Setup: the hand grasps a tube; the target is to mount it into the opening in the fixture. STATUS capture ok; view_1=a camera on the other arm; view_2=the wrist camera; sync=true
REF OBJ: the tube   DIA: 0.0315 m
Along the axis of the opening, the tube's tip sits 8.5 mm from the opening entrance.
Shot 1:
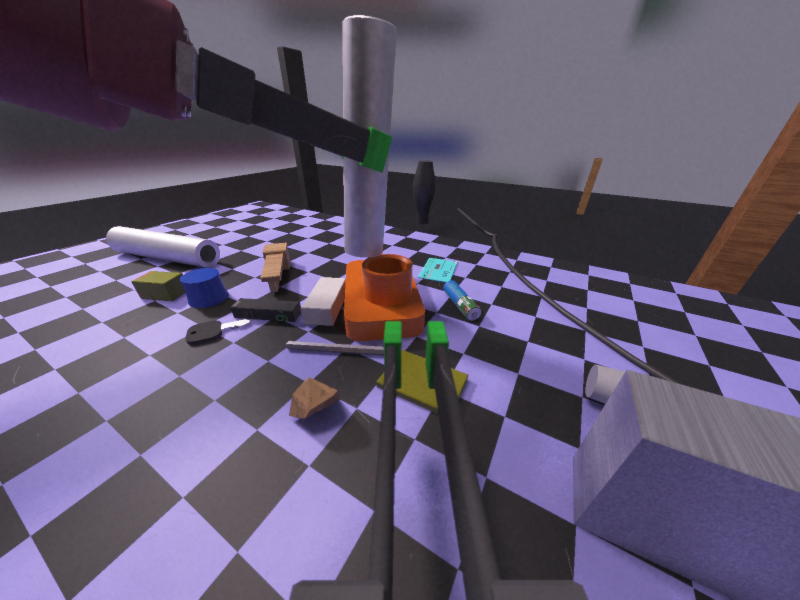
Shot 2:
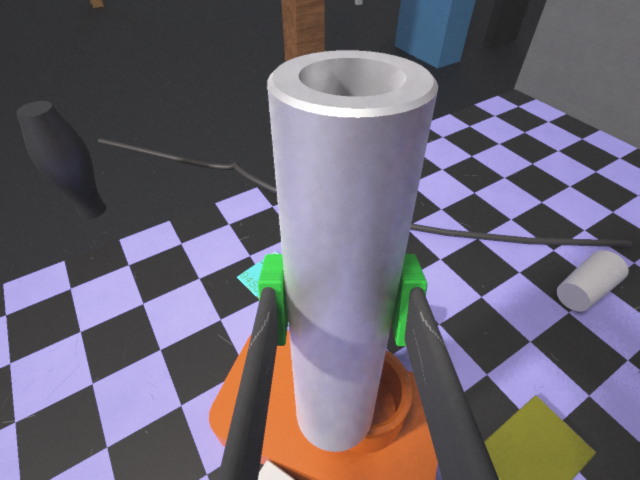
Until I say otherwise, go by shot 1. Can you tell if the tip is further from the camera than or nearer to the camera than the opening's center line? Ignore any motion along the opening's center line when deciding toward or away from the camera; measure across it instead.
Further
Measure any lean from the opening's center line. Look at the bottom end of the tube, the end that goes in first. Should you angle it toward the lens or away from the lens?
away
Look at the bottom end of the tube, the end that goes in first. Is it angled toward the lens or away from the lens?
toward
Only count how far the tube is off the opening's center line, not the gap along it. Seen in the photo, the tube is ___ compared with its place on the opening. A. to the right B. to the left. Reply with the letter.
B
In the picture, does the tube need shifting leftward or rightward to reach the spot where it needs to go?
It needs shifting rightward.
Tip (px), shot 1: (363, 250)
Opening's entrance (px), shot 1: (387, 263)
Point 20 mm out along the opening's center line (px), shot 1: (387, 240)
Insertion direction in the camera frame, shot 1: [-0.01, 0.84, 0.54]
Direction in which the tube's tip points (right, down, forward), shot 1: [-0.09, 0.86, 0.51]
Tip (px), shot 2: (334, 410)
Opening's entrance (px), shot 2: (366, 385)
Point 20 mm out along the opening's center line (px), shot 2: (370, 365)
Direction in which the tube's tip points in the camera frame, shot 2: [0.00, 0.75, 0.66]
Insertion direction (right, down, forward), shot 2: [0.00, 0.69, 0.72]
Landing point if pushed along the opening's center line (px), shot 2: (334, 417)
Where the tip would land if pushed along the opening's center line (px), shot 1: (364, 259)
